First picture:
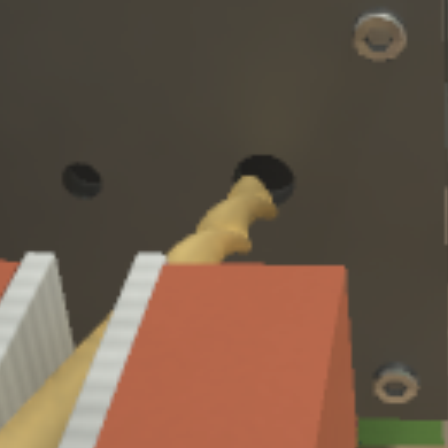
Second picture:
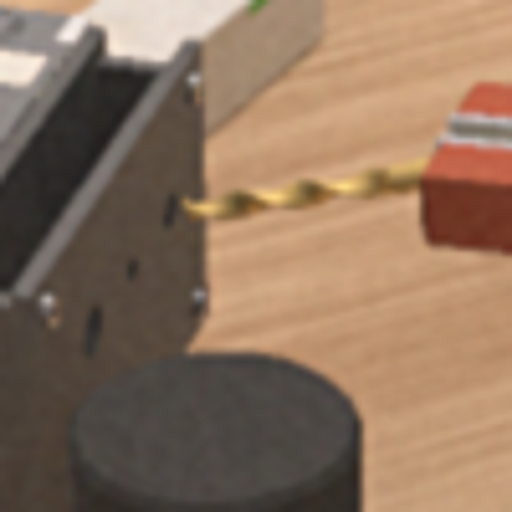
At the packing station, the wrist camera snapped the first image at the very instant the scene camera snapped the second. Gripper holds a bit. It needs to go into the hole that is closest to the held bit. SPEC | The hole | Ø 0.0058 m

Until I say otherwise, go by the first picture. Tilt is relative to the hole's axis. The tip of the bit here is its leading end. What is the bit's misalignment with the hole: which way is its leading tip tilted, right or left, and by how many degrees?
Right, 7.3 degrees
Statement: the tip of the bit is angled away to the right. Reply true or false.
true
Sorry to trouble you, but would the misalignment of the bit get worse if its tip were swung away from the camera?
Yes
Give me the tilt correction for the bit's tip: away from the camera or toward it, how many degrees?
Toward the camera, 17.9°
